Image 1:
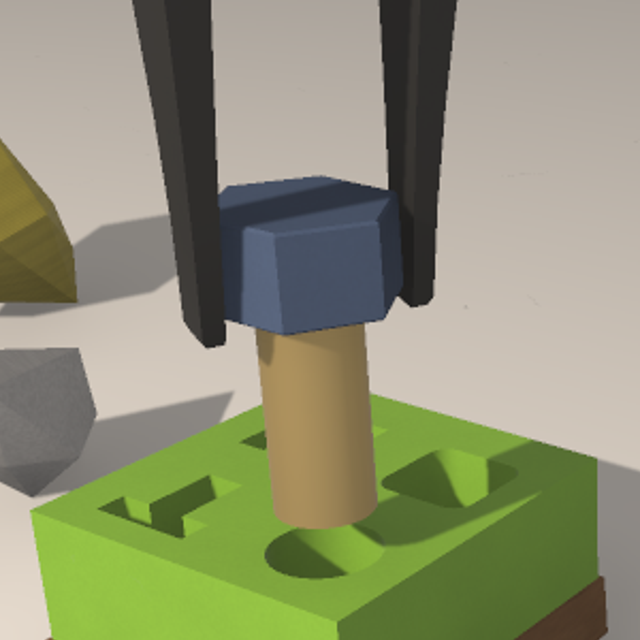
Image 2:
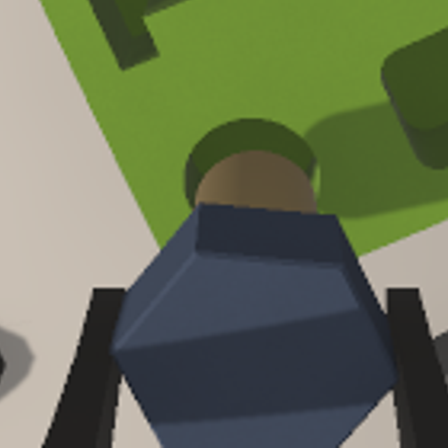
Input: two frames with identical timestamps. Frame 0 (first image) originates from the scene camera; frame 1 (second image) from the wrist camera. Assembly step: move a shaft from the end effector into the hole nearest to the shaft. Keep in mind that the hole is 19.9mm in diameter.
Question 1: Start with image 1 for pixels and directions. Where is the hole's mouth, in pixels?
[325, 549]

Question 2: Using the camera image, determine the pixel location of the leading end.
[326, 505]

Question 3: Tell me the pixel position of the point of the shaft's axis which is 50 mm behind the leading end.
[300, 216]

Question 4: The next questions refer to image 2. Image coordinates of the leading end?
[255, 206]

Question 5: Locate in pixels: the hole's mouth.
[251, 181]

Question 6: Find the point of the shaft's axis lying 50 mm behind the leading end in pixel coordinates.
[255, 361]

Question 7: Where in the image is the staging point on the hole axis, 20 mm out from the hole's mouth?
[251, 230]

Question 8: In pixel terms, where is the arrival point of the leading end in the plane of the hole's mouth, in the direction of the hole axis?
[255, 185]

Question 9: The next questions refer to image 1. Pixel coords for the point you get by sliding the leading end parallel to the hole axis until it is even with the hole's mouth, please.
[330, 550]

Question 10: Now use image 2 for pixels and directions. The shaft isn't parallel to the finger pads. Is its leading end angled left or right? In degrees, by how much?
0 degrees
